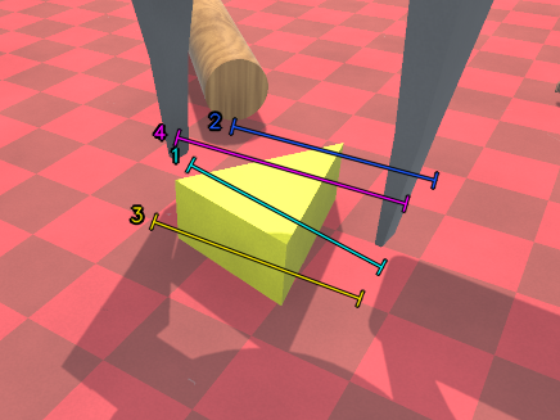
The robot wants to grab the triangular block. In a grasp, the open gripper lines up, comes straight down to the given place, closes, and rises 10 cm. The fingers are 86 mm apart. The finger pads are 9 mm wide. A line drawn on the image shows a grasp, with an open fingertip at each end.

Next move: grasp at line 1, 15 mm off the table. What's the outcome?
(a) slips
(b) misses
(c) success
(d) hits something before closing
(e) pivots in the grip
c
